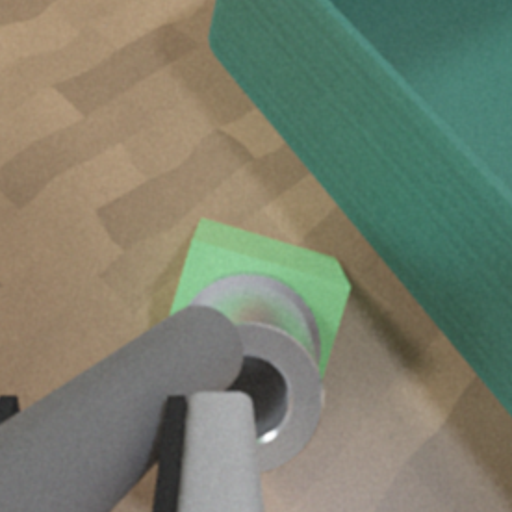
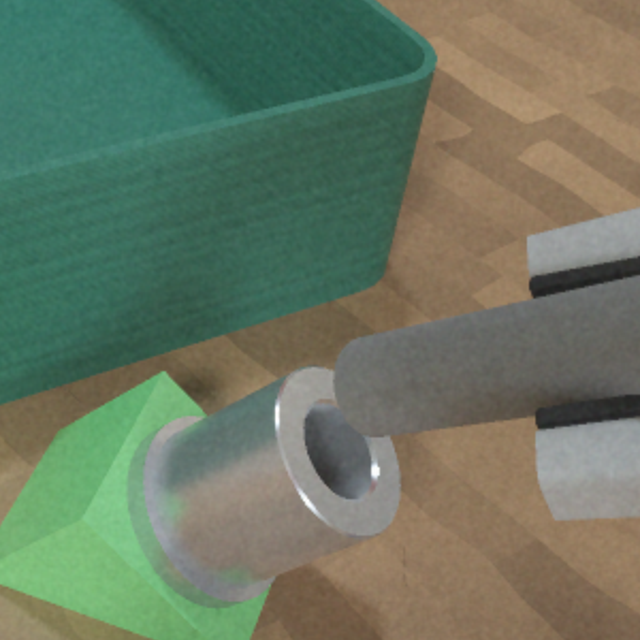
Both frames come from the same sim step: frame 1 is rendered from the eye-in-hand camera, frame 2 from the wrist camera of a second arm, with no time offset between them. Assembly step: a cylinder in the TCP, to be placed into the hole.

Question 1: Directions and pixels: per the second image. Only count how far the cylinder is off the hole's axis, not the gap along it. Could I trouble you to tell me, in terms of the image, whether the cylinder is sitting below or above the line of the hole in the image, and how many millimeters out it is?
Above, 6.7 mm
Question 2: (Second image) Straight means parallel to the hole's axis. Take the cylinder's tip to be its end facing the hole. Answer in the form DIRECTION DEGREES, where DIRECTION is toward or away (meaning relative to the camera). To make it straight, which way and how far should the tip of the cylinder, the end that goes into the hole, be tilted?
toward 13
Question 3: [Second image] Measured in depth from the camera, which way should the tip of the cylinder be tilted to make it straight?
Toward the camera
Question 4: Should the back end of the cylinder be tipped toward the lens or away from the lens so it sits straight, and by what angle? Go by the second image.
Away from the lens, 13°
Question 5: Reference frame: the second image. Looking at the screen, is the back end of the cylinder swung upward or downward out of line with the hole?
downward
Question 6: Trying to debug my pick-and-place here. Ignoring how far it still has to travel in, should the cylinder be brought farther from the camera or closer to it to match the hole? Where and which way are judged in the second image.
Farther
